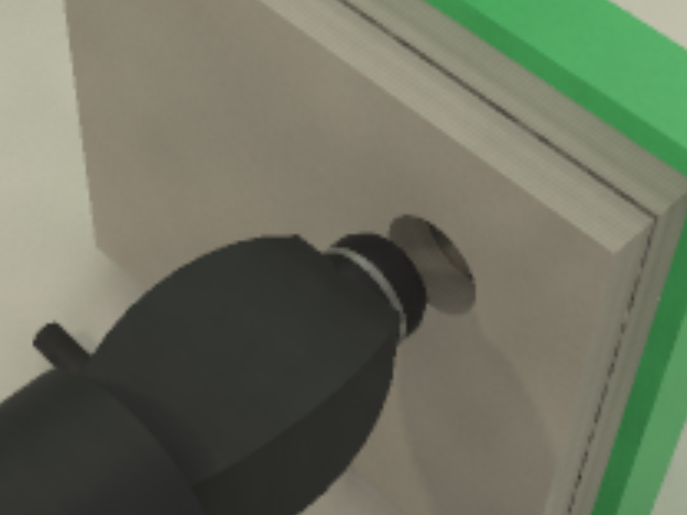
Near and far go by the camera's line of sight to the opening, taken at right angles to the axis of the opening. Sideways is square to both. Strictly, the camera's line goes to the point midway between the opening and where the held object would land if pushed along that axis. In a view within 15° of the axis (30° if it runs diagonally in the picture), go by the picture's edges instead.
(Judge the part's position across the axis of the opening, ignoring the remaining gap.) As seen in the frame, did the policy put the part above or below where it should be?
Above

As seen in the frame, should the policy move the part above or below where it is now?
Below

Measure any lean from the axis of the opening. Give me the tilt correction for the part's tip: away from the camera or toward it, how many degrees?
Toward the camera, 2°

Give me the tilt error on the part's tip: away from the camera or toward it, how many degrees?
Away from the camera, 2°

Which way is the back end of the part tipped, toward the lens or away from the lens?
Toward the lens
